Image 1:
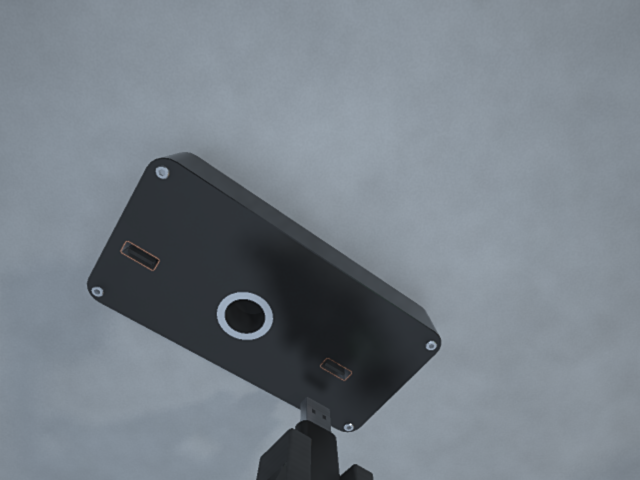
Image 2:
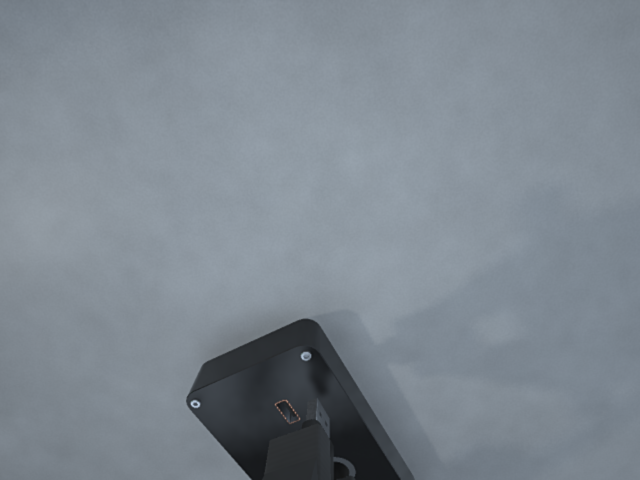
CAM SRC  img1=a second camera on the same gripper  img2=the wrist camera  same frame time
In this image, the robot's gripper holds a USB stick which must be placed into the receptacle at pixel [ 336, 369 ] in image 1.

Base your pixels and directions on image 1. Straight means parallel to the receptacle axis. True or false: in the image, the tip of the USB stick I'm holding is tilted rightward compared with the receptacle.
False

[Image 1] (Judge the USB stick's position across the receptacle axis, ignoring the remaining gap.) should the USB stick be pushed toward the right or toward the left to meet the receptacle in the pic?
toward the right

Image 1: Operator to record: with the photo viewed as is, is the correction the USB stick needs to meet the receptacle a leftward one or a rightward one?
Rightward

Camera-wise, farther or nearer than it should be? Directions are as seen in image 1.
Farther
